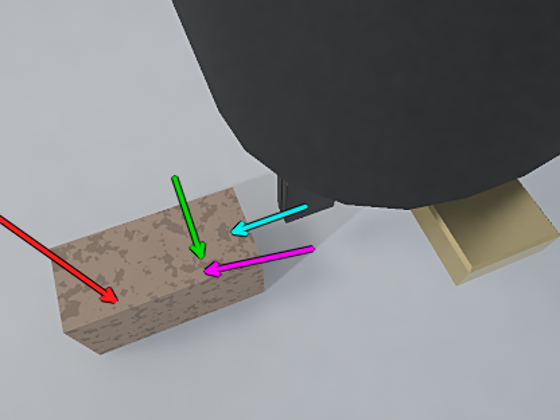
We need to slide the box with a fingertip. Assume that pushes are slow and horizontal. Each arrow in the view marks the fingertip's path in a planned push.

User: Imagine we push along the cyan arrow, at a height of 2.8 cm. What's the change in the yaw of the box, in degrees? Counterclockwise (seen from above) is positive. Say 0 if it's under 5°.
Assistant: 0

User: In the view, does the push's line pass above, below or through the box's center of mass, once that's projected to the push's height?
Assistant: Through it

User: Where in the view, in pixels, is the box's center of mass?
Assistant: [165, 272]

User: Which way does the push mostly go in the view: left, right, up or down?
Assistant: left

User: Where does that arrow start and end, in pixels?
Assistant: From [305, 206] to [233, 232]
